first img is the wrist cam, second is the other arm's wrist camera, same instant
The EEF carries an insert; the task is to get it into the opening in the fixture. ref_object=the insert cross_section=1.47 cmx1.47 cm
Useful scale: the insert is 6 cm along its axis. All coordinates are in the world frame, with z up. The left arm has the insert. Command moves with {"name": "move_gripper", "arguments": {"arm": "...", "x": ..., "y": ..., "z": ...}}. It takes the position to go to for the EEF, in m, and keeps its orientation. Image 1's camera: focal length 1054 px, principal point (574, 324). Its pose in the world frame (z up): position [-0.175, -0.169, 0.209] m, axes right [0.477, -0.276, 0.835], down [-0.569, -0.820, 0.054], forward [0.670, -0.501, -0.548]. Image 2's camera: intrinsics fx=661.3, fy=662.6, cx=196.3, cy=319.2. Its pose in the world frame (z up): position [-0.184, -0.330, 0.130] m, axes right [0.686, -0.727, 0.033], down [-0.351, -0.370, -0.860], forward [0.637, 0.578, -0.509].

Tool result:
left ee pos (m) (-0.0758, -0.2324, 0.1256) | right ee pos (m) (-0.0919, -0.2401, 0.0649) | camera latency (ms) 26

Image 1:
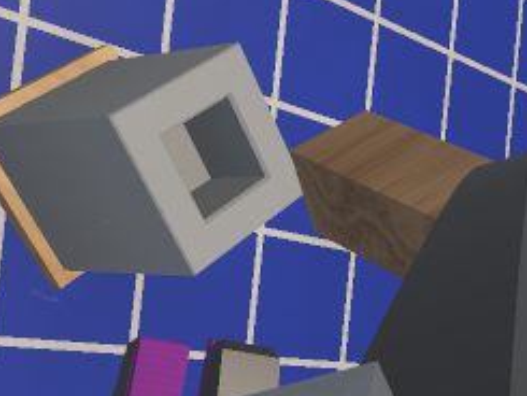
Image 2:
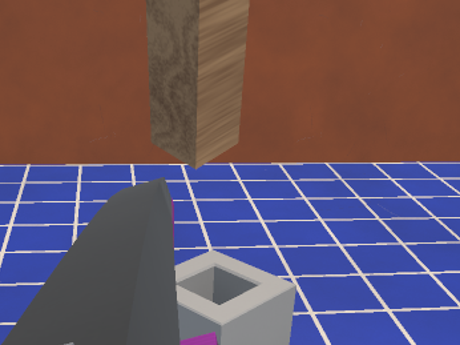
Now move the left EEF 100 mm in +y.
{"name": "move_gripper", "arguments": {"arm": "left", "x": -0.0758, "y": -0.1324, "z": 0.1256}}
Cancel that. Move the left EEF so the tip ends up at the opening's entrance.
{"name": "move_gripper", "arguments": {"arm": "left", "x": -0.0663, "y": -0.2336, "z": 0.0855}}
